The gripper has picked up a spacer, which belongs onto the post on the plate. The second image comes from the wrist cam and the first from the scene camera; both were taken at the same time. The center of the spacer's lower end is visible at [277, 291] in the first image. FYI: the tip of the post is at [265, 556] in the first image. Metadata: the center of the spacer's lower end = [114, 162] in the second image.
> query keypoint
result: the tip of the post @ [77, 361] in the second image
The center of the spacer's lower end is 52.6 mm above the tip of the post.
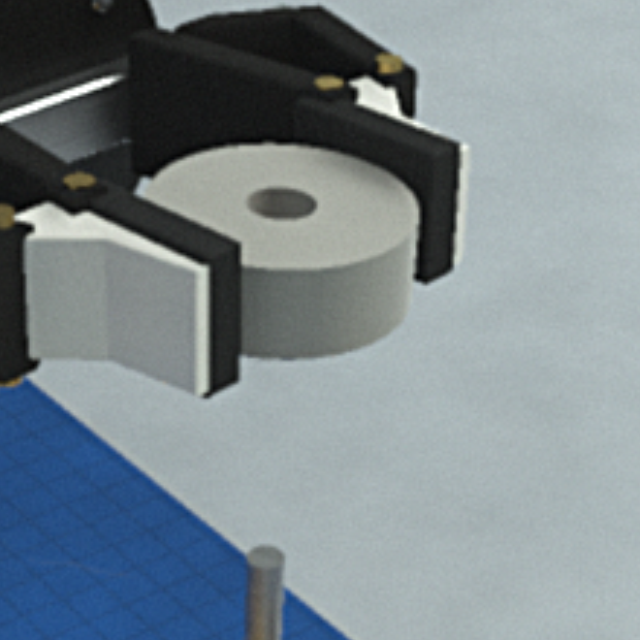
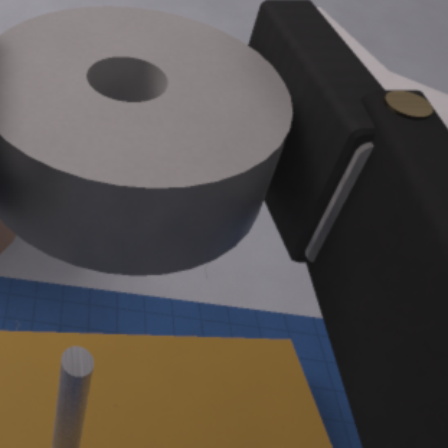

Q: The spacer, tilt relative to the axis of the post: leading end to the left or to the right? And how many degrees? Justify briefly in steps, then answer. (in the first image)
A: Leading end at [277, 291]
10 mm back along its center line: [280, 234]
If it were straight, that would be at [279, 234]
The difference has a component of 0.5 px to the right
At about 6.58 px/mm, that's 0.5 / 6.58 = 0.1 mm
Its top leans asin(0.1 / 10) = 1° that way, so its leading end points to the left
=> 1 deg left

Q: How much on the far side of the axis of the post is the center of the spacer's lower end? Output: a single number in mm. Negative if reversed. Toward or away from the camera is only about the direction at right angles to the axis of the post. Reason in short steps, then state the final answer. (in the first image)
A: The first image: leading end at [277, 291], post at [265, 556]
The second image: leading end at [114, 162], post at [77, 361]
Let g be the gap along the axis, d the offset away from the first image's camera, and s the offset to the right in the first image
s ≈ 0.1 mm
In the first image it looks 40.8 mm out along the axis: 0.8 g + 0.6 d = 40.8
In the second image it looks 28.3 mm out along the axis: 0.5 g - 0.71 d + 0.49 s = 28.3
Solving: g = 52.9 mm, d = -2.5 mm
=> -2.5

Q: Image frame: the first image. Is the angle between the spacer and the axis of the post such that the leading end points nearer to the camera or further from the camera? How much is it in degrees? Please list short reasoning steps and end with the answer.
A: If it were straight, the spacer would be seen about 61° from end-on
It's seen about 61° from end-on
Its top leans 61 - 61 = 0°
=> 0 deg

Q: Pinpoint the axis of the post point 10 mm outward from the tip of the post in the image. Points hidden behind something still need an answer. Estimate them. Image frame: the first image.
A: [267, 508]

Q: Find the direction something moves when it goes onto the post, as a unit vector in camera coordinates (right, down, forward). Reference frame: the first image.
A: [-0.07, 0.87, 0.50]

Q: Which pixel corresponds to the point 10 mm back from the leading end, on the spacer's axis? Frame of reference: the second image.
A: [122, 109]

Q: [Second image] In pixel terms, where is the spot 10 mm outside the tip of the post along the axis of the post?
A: [81, 333]

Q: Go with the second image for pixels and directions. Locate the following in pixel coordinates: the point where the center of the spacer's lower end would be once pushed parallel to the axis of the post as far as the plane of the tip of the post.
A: [85, 353]

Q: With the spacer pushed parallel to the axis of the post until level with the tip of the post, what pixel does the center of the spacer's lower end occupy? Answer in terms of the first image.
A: [265, 565]

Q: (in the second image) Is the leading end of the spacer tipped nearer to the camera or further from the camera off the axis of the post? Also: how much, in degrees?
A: 0 deg
